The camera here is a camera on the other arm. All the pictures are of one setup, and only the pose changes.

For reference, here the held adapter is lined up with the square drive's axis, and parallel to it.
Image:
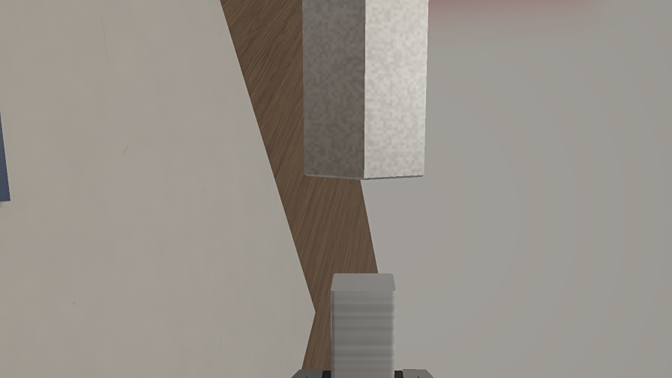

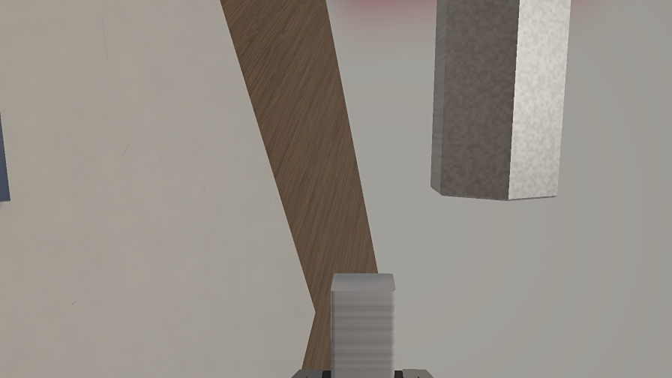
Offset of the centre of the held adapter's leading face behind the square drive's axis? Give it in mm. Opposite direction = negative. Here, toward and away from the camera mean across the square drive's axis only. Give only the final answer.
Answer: 1.6
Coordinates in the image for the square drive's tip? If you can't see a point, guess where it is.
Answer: (363, 281)

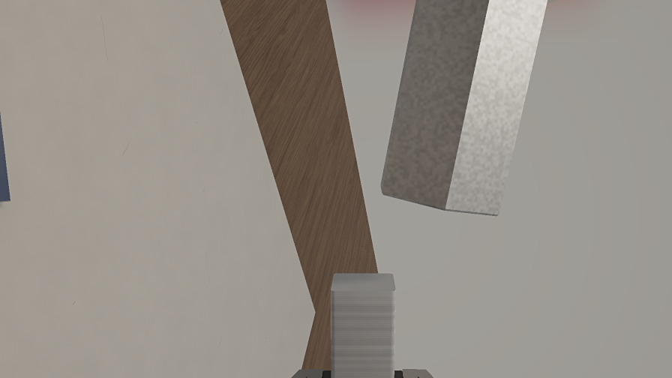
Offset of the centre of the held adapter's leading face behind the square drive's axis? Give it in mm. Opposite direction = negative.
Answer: -0.7
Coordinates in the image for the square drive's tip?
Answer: (363, 281)

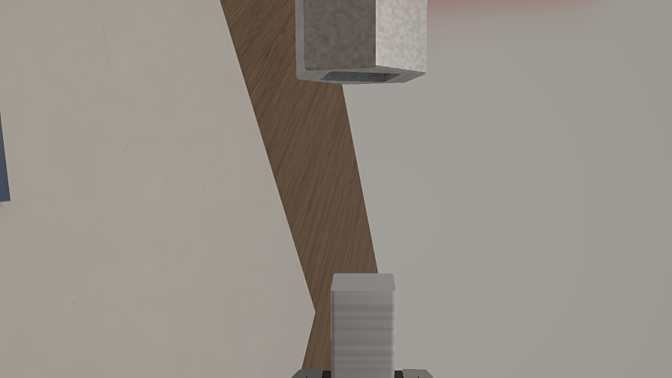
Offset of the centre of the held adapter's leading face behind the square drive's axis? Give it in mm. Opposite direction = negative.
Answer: -1.2
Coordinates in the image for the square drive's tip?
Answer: (363, 281)

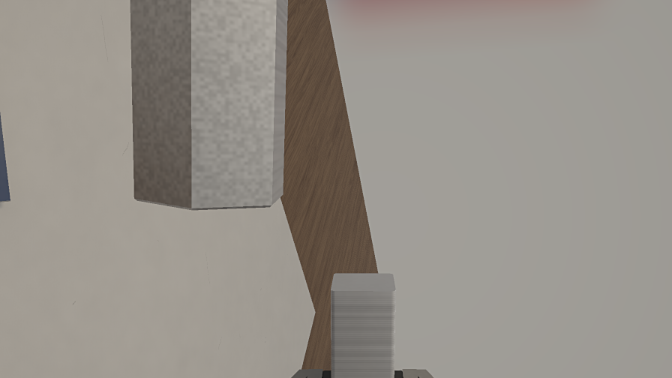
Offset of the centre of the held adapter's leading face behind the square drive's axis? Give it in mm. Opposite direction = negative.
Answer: -7.1
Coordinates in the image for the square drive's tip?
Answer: (363, 281)

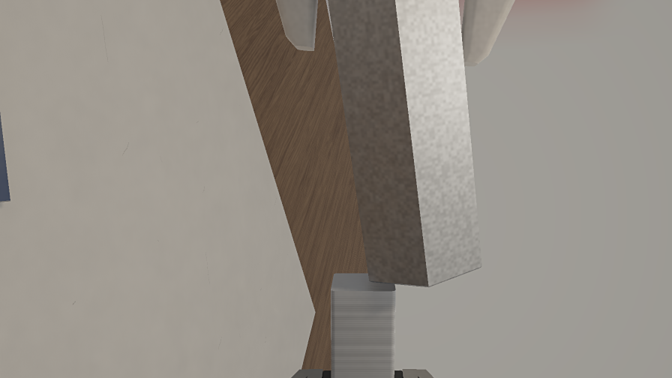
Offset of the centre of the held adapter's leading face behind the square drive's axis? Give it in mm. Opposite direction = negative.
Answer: 1.9
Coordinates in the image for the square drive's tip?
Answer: (363, 281)

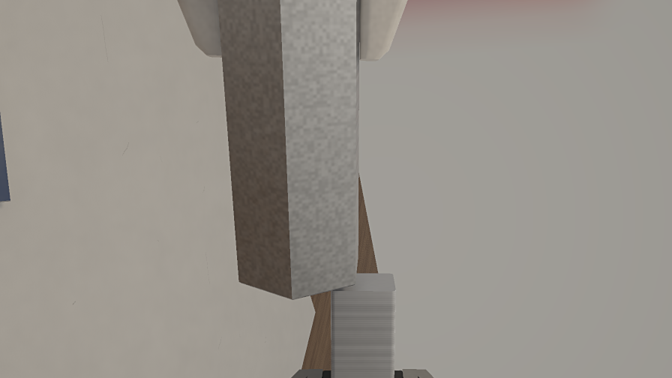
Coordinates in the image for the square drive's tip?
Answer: (363, 281)

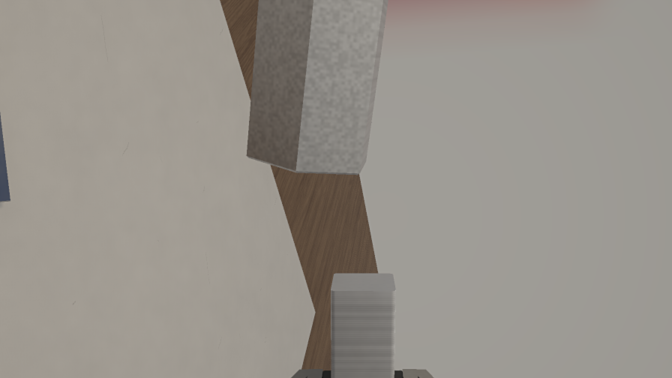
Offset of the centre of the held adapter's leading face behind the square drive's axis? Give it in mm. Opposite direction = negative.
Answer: 4.1
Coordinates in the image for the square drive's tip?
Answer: (363, 281)
